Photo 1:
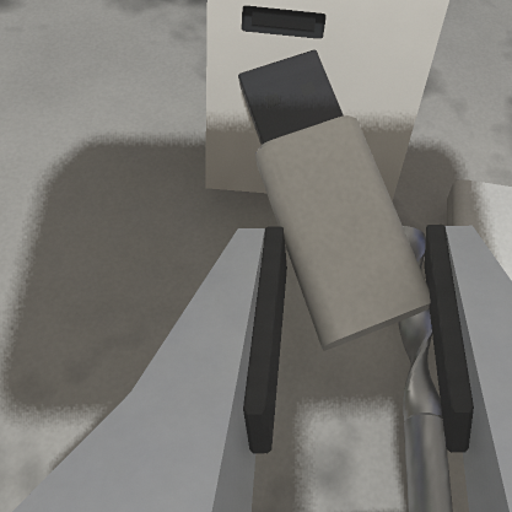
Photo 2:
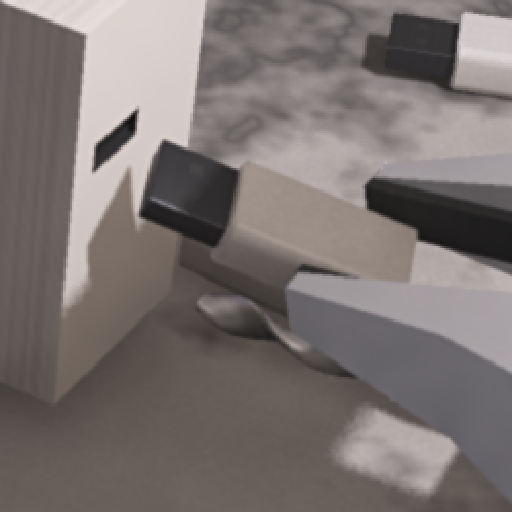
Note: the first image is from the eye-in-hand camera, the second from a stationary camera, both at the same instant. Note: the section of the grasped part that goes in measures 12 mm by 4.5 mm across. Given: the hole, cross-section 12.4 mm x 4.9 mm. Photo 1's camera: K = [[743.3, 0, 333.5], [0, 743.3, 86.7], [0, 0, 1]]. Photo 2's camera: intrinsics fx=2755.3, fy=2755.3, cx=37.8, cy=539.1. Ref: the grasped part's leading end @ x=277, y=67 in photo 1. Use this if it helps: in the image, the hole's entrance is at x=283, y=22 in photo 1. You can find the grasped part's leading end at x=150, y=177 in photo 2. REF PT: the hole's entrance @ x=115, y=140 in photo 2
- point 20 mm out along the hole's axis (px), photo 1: x=274, y=117
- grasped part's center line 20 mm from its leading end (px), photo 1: x=325, y=190
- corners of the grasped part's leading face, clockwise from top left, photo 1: x=237, y=73, x=316, y=48, x=315, y=62, x=239, y=86
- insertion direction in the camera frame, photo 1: [0.01, -0.68, 0.73]
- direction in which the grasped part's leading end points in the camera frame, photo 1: [-0.36, -0.85, 0.38]
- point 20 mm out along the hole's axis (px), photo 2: x=239, y=189
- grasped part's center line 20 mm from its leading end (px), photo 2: x=278, y=230
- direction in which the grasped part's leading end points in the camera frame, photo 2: [-0.92, -0.35, -0.17]
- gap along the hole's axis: 6.2 mm
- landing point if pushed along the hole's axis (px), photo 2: x=112, y=162
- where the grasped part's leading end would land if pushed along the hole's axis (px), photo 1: x=280, y=40
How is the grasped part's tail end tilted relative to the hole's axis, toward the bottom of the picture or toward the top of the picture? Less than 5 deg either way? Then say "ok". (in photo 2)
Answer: ok
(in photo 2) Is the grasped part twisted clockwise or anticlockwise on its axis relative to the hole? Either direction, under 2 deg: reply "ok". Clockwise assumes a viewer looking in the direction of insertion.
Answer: anticlockwise
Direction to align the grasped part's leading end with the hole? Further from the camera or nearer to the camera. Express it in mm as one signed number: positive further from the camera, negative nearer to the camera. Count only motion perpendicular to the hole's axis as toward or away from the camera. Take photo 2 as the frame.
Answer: -2.0
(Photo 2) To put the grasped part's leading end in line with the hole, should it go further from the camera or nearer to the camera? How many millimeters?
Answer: nearer, 2.0 mm
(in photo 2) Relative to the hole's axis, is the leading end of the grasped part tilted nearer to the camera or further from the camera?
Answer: nearer
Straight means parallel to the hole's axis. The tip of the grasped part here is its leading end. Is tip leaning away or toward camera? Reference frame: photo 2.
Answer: toward
